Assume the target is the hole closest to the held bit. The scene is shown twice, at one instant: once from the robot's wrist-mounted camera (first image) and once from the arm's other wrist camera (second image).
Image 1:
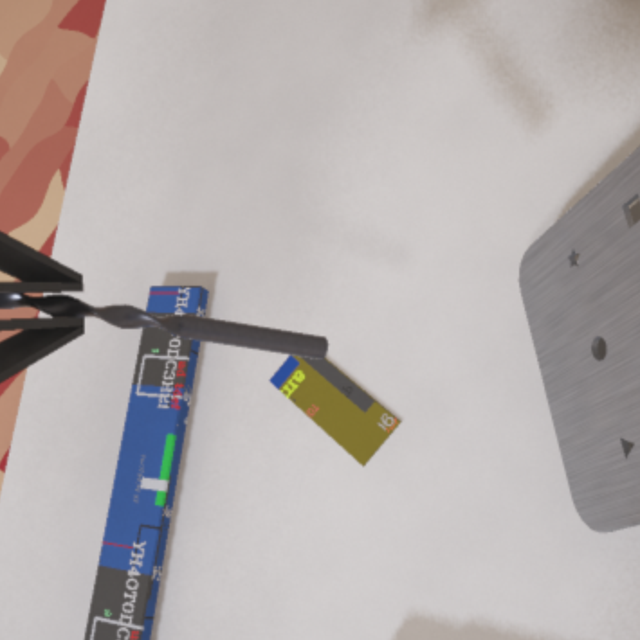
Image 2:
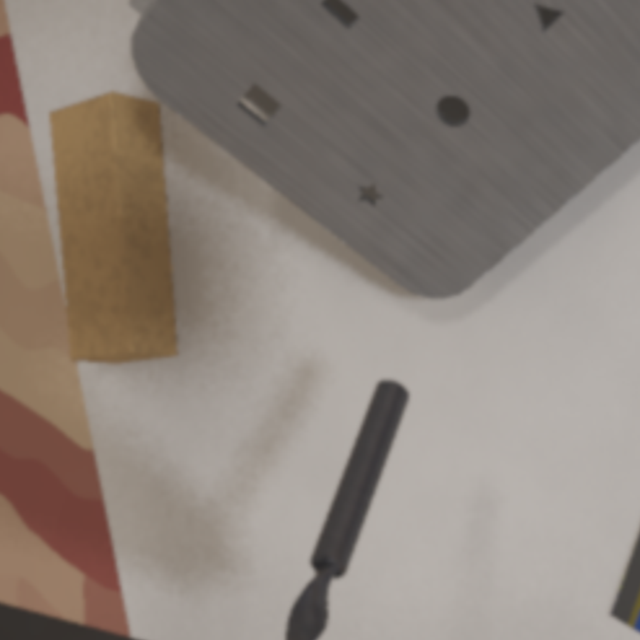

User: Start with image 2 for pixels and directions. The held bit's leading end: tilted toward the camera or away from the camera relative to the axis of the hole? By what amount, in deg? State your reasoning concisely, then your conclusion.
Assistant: Leading end at [393, 389]
30 mm back along its center line: [330, 560]
If it were straight, that would be at [363, 550]
The difference has a component of 19.0 px away from the camera
At about 4.93 px/mm, that's 19.0 / 4.93 = 3.9 mm
Its tail end leans asin(3.9 / 30) = 7° that way, so its leading end points toward the camera
Final answer: Toward, 7 degrees
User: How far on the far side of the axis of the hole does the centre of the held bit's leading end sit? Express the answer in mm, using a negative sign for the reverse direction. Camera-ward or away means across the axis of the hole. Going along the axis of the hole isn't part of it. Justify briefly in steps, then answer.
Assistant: Image 2: leading end at [393, 389], hole at [453, 111]
Image 1: leading end at [325, 348], hole at [599, 348]
Let g be the gap along the axis, d the offset away from image 2's camera, and s the offset to the right in image 2
s ≈ -1.1 mm
In image 2 it looks 36.8 mm out along the axis: 0.54 g + 0.84 d = 36.8
In image 1 it looks 53.3 mm out along the axis: 0.81 g + 0.44 d + 0.38 s = 53.3
Solving: g = 65.3 mm, d = 1.8 mm
Final answer: 1.8
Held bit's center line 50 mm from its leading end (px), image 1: [88, 310]
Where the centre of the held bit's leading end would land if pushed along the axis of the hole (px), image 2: [444, 120]
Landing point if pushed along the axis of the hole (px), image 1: [596, 339]
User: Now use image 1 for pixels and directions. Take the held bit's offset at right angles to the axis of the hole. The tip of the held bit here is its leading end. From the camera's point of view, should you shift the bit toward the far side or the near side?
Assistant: The near side
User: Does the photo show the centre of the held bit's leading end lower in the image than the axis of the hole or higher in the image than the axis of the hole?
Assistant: Higher
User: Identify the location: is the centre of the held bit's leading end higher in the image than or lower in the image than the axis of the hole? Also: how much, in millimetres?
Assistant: Higher, 2.2 mm
